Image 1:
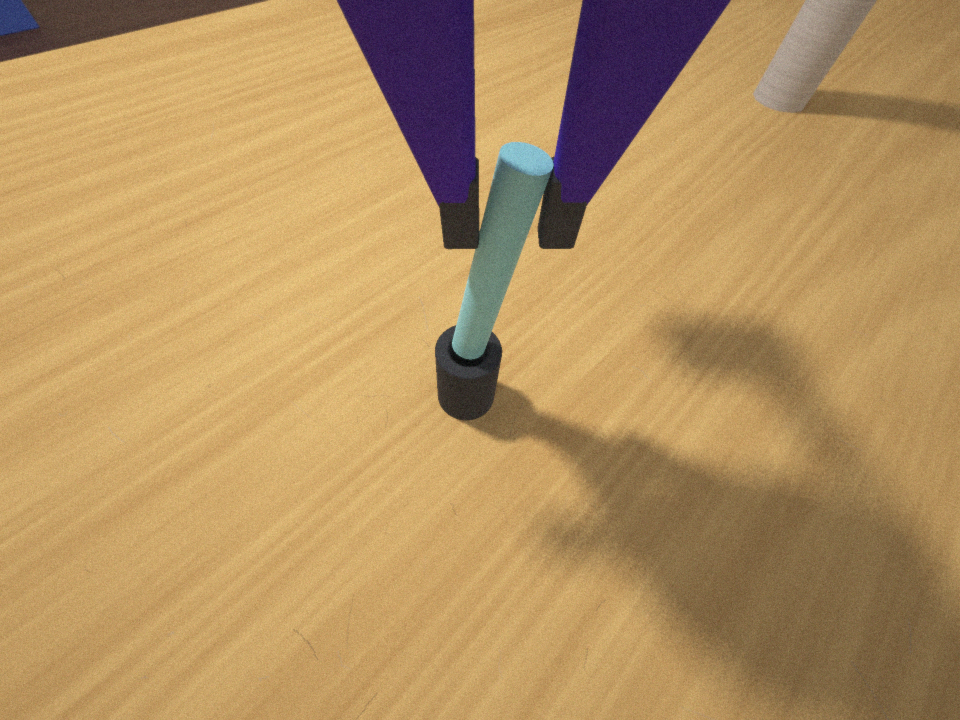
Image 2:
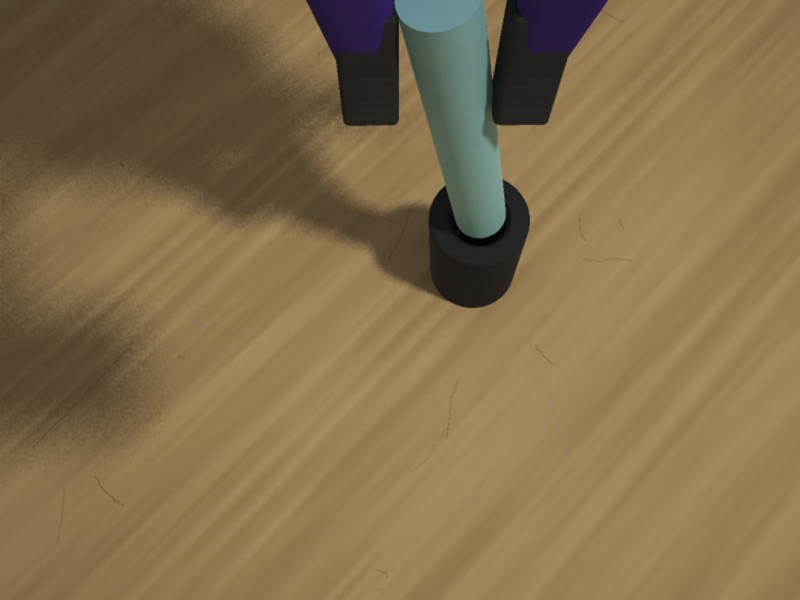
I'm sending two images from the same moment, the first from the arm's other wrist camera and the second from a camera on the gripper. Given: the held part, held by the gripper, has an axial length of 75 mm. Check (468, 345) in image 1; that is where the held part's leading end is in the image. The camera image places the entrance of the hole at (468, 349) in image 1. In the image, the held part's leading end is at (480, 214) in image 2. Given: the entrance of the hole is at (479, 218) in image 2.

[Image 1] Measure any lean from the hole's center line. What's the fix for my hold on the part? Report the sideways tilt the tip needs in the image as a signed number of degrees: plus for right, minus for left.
8°

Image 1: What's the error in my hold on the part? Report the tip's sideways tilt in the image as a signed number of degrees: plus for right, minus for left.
-8°

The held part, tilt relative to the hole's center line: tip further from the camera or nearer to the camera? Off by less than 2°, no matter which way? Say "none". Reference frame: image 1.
none

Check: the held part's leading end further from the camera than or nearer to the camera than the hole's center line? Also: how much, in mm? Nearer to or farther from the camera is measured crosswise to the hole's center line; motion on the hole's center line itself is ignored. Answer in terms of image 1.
0.2 mm further
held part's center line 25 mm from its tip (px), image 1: (482, 302)
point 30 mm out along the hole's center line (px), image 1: (472, 296)
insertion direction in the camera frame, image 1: [-0.06, 0.54, 0.84]
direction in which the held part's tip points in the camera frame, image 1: [-0.20, 0.53, 0.82]
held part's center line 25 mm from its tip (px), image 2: (470, 166)
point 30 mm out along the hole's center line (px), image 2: (487, 158)
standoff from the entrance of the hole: 2.6 mm
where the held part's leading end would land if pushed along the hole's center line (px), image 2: (479, 218)
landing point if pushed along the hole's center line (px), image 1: (468, 348)
